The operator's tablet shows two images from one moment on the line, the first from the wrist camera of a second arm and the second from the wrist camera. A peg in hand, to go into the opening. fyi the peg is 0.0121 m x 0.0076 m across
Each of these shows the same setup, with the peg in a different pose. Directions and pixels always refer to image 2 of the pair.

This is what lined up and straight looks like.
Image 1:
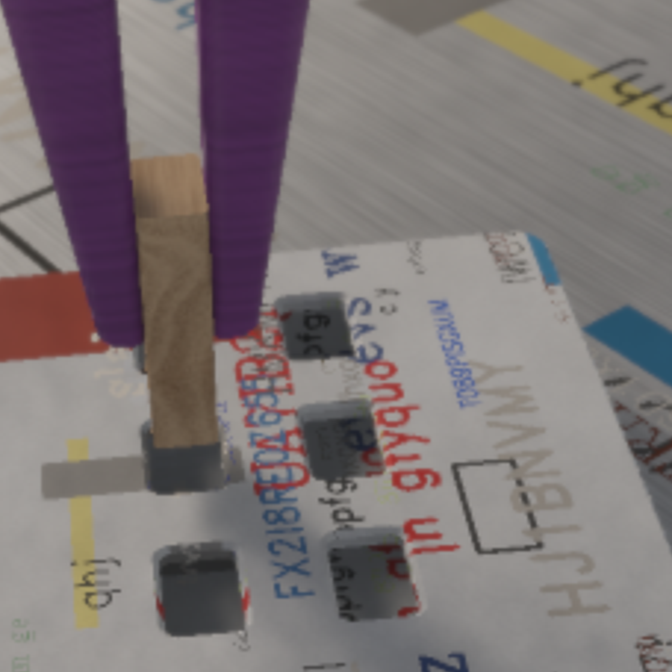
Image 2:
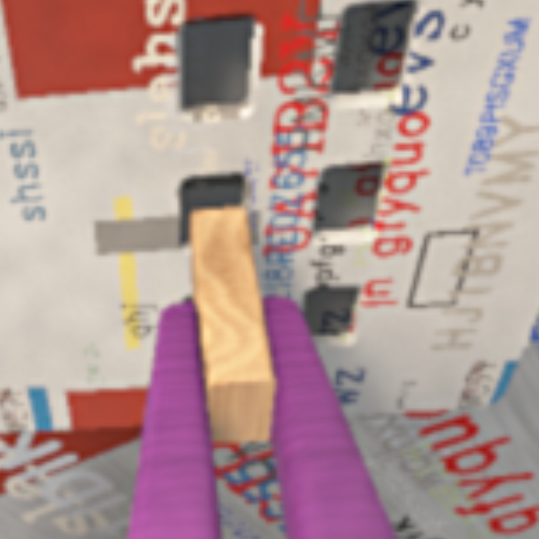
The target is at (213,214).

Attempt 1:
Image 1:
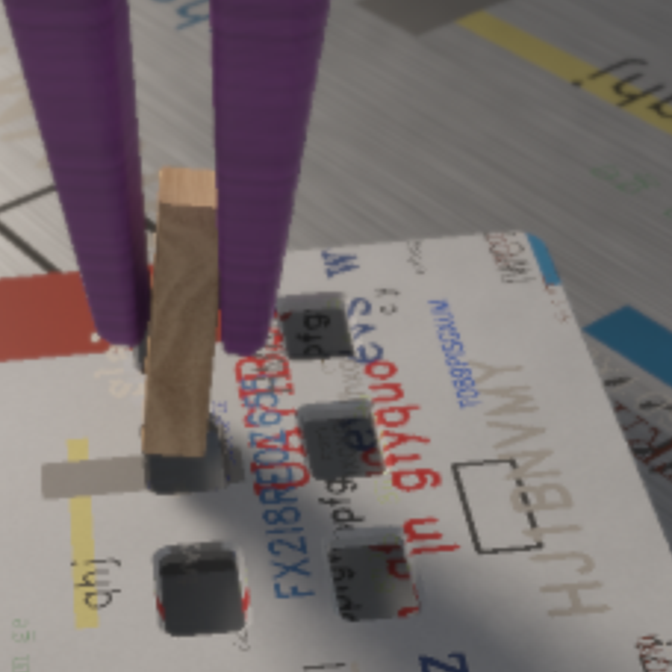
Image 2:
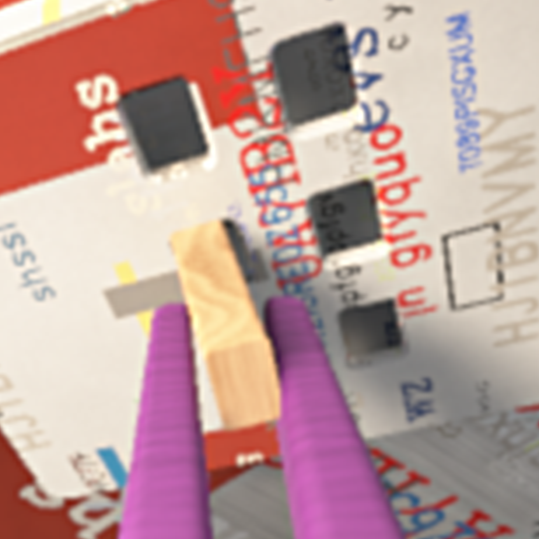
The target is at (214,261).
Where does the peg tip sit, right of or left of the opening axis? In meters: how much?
left, 0.0015 m
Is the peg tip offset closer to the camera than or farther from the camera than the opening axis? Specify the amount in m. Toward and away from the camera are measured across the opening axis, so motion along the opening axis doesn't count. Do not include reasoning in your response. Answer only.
closer, 0.0018 m
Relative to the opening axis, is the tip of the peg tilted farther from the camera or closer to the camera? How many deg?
farther, 12°
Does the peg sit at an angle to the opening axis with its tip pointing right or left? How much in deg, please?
left, 6°
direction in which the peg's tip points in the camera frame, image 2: [-0.03, -0.59, 0.80]

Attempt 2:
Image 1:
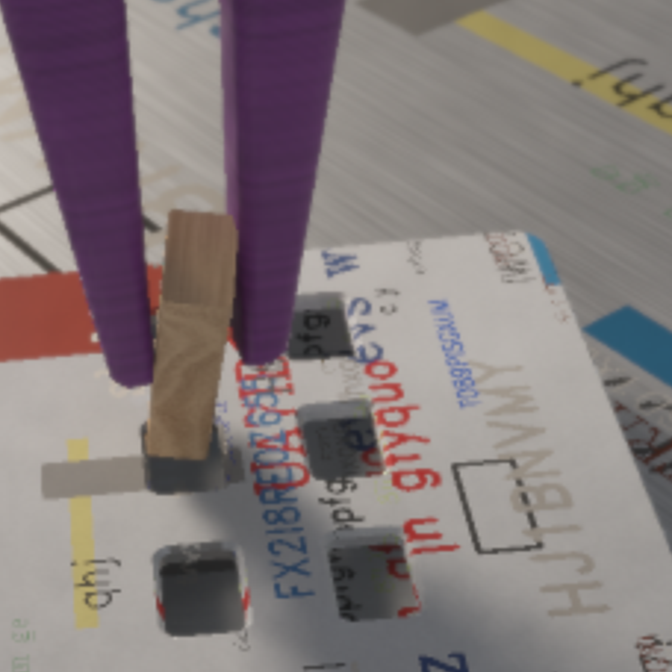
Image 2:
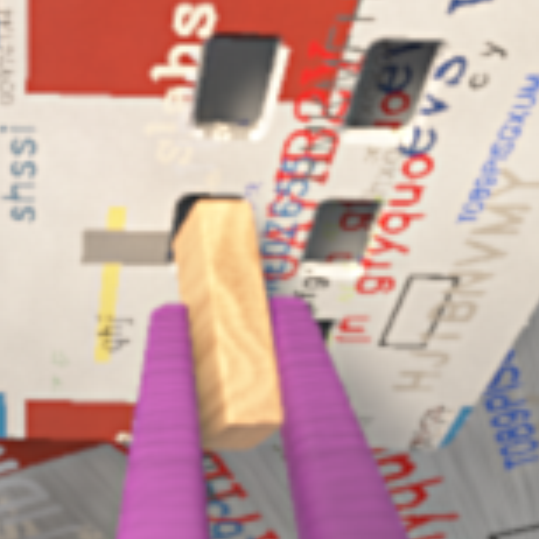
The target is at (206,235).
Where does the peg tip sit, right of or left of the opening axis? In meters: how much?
right, 0.0008 m
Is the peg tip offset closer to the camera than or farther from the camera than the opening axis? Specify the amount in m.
closer, 0.0041 m
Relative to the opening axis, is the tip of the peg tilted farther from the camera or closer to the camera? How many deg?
closer, 21°
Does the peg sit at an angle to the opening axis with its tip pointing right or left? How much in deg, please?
left, 1°
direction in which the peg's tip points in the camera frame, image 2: [-0.07, -0.94, 0.32]

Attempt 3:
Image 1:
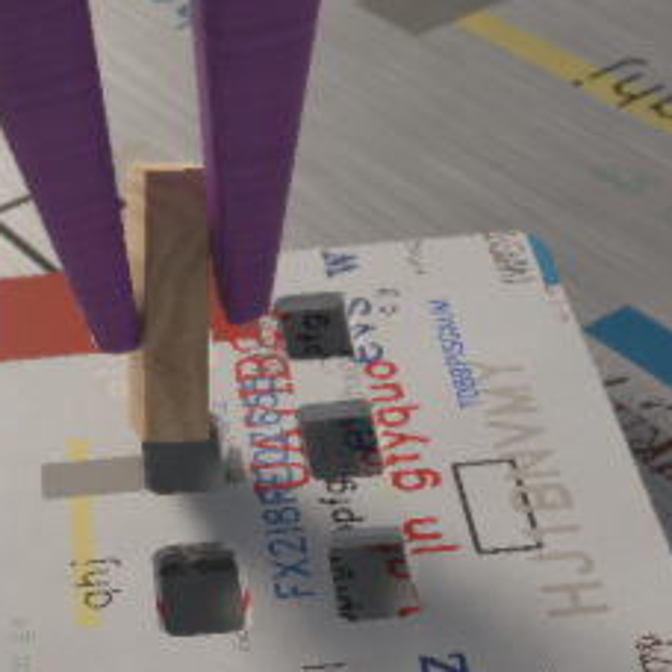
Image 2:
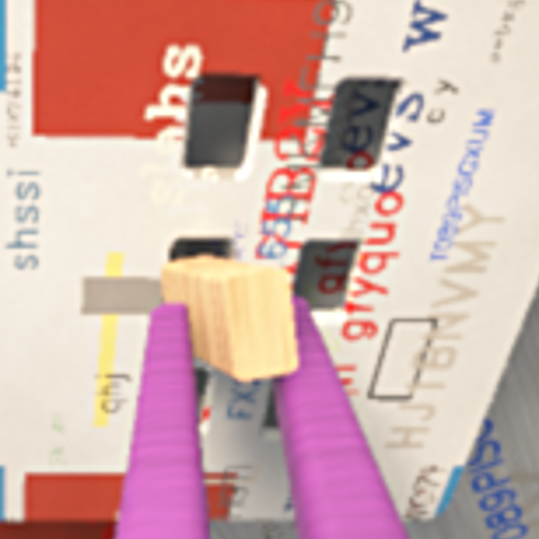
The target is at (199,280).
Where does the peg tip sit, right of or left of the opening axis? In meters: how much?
left, 0.0022 m
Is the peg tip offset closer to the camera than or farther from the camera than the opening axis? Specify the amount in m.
farther, 0.0002 m
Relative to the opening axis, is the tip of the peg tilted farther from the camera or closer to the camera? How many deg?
farther, 24°
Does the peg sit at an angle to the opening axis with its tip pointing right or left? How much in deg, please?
left, 14°
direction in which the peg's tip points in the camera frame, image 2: [-0.14, -0.18, 0.97]

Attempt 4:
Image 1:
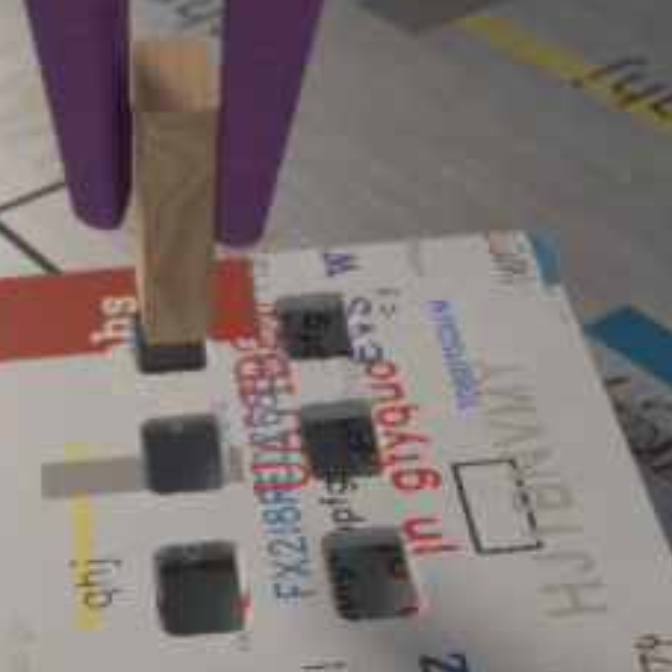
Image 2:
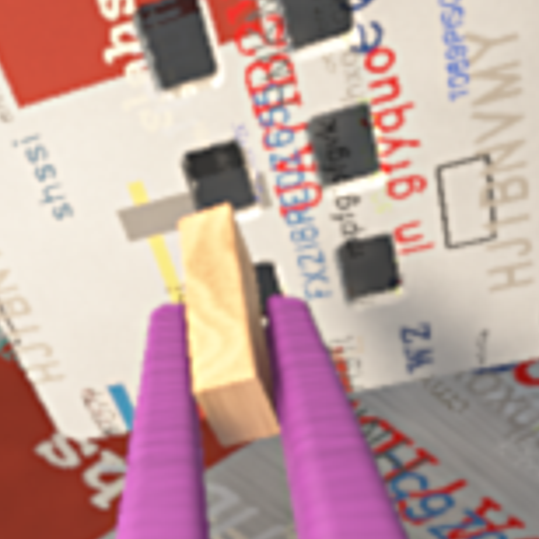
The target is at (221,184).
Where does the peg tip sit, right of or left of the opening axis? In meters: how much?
left, 0.0009 m
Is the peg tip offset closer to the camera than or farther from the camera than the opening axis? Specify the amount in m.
closer, 0.0028 m
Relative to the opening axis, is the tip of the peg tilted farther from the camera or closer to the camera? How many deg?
closer, 7°
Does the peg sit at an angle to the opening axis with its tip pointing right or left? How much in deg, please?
left, 5°
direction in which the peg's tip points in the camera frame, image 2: [0.02, -0.78, 0.63]

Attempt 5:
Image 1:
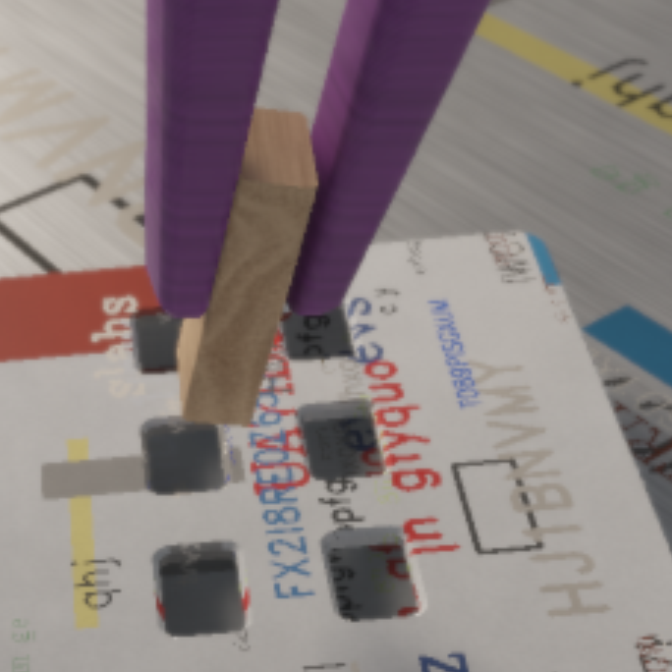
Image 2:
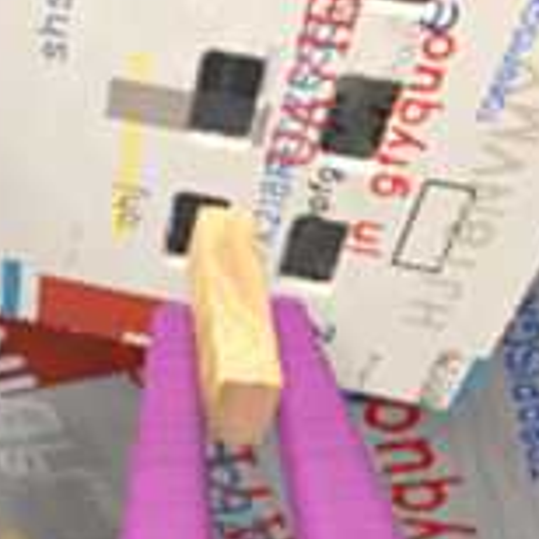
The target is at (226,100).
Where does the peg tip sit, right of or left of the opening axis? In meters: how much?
right, 0.0028 m
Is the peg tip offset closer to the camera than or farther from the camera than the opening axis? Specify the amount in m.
farther, 0.0118 m
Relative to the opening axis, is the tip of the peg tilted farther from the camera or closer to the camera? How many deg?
closer, 6°
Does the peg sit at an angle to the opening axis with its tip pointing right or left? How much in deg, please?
left, 12°
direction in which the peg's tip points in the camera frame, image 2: [0.02, -0.78, 0.63]
